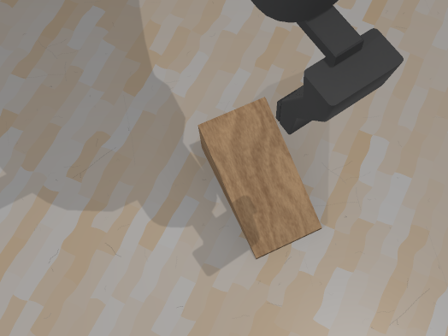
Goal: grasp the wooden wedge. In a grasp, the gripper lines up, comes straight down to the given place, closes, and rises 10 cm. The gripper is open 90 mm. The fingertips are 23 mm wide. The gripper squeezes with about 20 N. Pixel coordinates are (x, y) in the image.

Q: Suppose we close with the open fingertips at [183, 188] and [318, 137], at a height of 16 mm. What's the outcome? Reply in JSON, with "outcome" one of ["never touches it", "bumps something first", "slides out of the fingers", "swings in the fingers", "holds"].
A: {"outcome": "holds"}
